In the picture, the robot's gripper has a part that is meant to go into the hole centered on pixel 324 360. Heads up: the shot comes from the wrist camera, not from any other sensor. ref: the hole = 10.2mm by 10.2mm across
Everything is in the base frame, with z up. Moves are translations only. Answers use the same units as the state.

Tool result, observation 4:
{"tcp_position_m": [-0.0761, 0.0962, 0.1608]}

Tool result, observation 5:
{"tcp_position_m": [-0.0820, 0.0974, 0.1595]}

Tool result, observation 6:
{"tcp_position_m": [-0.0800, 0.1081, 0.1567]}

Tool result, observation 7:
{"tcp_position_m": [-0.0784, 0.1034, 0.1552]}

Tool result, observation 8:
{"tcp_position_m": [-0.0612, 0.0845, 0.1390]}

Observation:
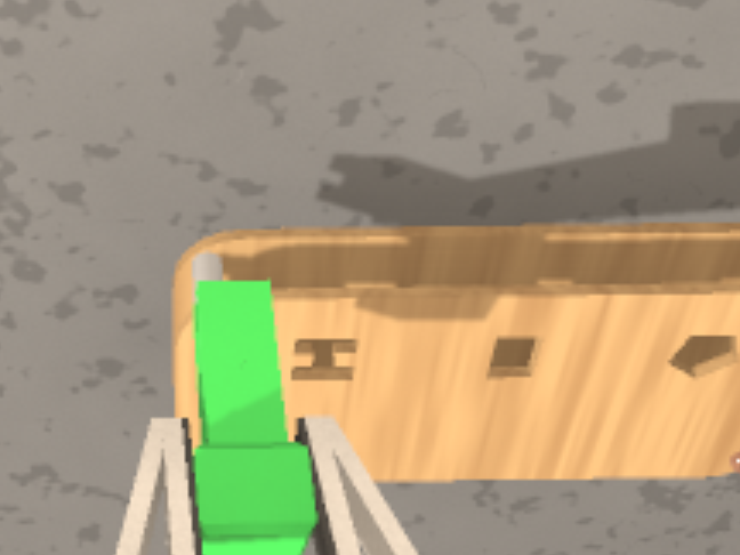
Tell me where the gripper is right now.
[-0.0612, 0.0845, 0.1390]

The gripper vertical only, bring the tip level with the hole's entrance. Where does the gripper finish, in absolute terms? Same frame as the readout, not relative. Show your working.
Now at [-0.0612, 0.0845, 0.1390]
Move by [0.0000, 0.0000, -0.0120]
x: -0.0612 + 0.0000 = -0.0612
y: 0.0845 + 0.0000 = 0.0845
z: 0.1390 - 0.0120 = 0.1270
So: [-0.0612, 0.0845, 0.1270]

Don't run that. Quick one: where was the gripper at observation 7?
[-0.0784, 0.1034, 0.1552]
